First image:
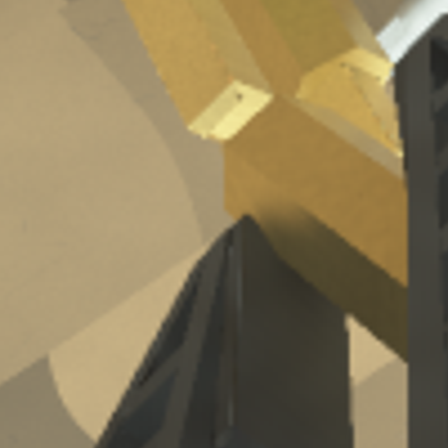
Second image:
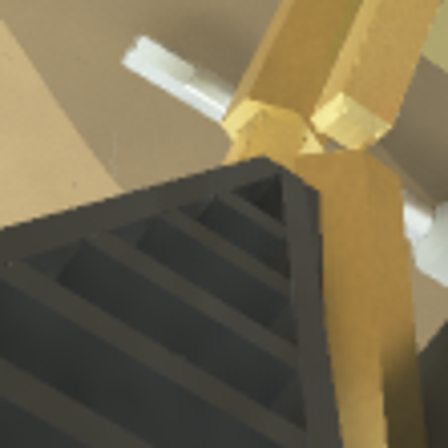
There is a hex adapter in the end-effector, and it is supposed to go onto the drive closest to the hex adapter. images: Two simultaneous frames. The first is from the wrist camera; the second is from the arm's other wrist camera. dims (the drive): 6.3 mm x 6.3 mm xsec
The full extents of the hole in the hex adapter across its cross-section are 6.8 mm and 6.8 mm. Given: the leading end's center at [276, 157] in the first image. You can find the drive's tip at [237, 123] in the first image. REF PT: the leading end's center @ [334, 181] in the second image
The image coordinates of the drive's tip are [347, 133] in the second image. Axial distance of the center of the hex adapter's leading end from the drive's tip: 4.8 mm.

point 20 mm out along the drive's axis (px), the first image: [331, 297]
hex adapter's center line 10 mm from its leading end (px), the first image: [340, 205]
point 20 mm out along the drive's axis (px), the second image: [277, 299]
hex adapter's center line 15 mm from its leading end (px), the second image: [342, 322]
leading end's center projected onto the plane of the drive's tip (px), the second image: [349, 144]
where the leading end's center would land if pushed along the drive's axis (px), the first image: [255, 119]
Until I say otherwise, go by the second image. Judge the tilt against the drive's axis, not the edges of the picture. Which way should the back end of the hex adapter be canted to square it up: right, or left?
It should be canted left.
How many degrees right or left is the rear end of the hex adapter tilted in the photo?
21.7° right.
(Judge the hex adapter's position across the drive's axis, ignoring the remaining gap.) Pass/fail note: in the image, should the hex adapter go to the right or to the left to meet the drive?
To the left
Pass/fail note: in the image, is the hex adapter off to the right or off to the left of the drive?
Off to the right
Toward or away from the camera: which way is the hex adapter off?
Away from the camera
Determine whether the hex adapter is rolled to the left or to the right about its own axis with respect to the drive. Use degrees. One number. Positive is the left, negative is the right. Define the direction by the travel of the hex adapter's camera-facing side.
6.8
